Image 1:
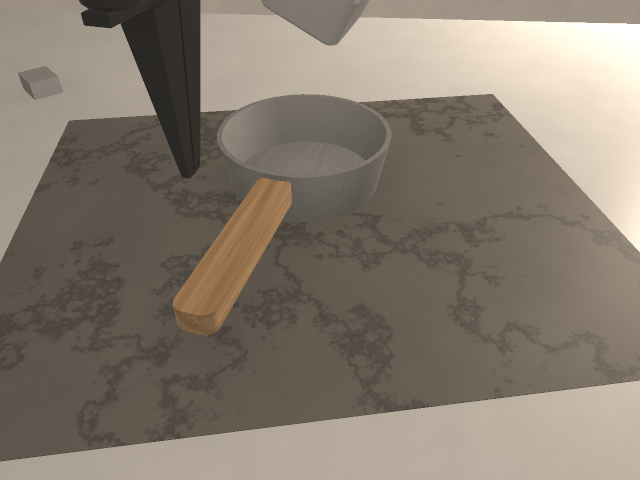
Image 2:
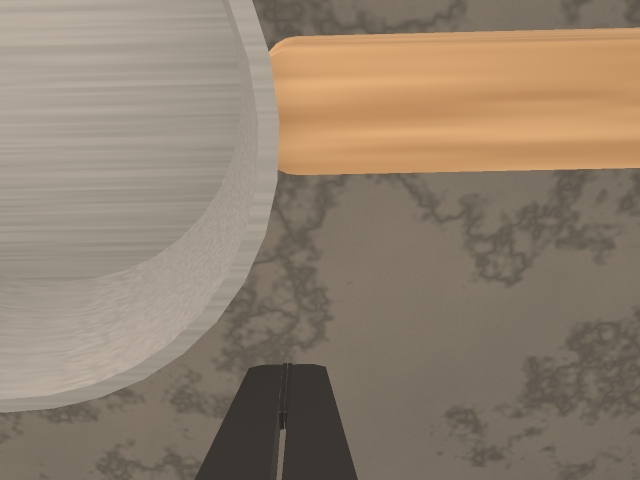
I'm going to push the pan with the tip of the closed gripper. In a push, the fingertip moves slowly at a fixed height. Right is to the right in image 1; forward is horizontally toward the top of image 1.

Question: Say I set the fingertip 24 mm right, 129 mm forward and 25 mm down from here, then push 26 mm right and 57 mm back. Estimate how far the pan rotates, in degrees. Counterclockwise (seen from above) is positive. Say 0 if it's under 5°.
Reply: 0
